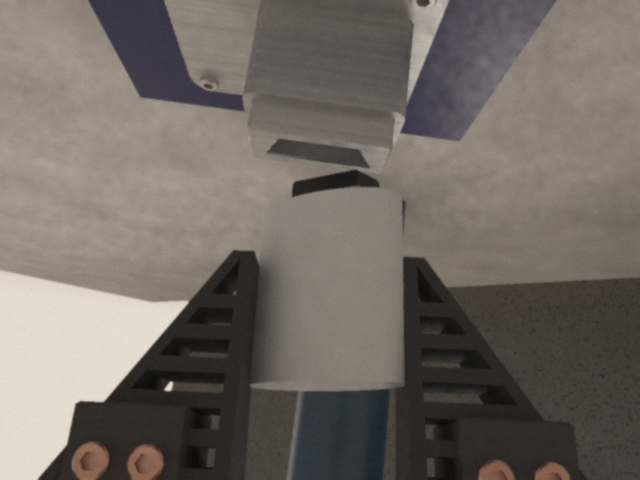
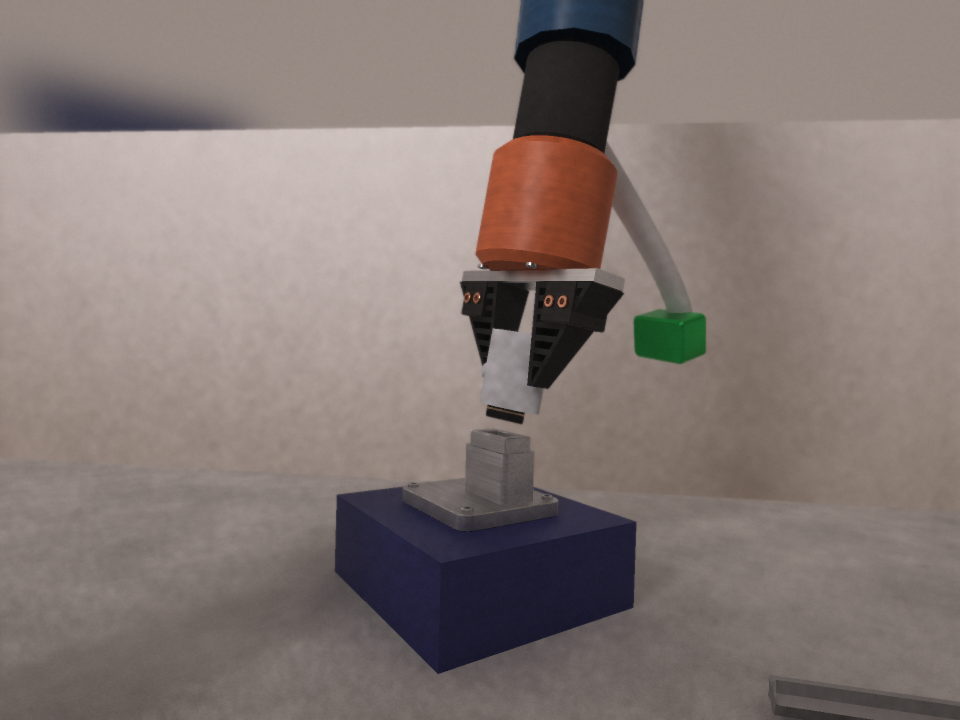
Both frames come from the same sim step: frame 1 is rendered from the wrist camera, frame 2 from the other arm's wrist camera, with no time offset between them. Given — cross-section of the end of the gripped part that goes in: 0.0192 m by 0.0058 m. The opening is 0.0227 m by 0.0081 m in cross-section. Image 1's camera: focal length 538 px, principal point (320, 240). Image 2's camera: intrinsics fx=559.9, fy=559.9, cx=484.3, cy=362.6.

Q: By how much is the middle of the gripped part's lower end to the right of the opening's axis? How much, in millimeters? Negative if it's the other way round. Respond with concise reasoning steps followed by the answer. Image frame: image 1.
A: Leading end at (330, 181), opening at (318, 153)
Gap along the axis ≈ 6.4 mm
Pushed straight in, it lands at (334, 152)
Its miss has a component of 15.8 px to the right
Scale that way ≈ 4.78 px/mm
Offset = 15.8 / 4.78 = 3.3 mm
Answer: 3.3
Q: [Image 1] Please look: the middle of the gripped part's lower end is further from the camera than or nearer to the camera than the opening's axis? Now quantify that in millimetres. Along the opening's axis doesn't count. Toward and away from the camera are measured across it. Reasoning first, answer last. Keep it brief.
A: Image 1: leading end at (330, 181), opening at (318, 153)
Image 2: leading end at (506, 420), opening at (499, 433)
Let g be the gap along the axis, d the offset away from image 1's camera, and s the offset to the right in image 1
s ≈ 3.3 mm
In image 1 it looks 5.4 mm out along the axis: 0.91 g + 0.41 d - 0.01 s = 5.4
In image 2 it looks 2.8 mm across the axis (right is positive): -0.81 d + 0.59 s = 2.8
Solving: g = 6.4 mm, d = -1.1 mm
Answer: nearer, 1.1 mm
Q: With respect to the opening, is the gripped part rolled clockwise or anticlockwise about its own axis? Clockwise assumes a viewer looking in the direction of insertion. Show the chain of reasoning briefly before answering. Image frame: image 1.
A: Across its leading end, its midline runs from (292, 188) to (370, 173)
Matched to the opening, that would run from (287, 178) to (372, 184)
So it's rolled about 29° anticlockwise
Answer: anticlockwise
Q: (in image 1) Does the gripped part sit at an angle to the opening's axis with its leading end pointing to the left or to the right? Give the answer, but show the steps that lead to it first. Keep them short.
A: Leading end at (330, 181)
30 mm back along its center line: (324, 325)
If it were straight, that would be at (311, 327)
The difference has a component of 12.4 px to the right
At about 5.33 px/mm, that's 12.4 / 5.33 = 2.3 mm
Its rear end leans asin(2.3 / 30) = 4° that way, so its leading end points to the left
Answer: left
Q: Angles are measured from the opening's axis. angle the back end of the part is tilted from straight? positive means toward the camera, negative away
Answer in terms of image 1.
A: +7°
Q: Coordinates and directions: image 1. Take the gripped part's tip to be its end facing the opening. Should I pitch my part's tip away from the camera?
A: No.
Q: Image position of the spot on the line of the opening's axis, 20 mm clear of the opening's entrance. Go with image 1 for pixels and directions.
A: (305, 244)
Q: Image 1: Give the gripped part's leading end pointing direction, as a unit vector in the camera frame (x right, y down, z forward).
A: [0.04, -0.92, 0.38]
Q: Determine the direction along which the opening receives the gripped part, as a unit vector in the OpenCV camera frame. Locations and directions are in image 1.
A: [0.13, -0.96, 0.26]
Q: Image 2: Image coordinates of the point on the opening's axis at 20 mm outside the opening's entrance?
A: (501, 390)
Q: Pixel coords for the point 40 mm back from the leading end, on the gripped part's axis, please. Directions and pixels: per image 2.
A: (521, 335)
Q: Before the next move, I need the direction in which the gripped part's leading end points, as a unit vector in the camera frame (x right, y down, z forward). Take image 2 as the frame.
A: [-0.18, 0.98, 0.01]
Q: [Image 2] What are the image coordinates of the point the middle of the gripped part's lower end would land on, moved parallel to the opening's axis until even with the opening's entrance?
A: (505, 434)
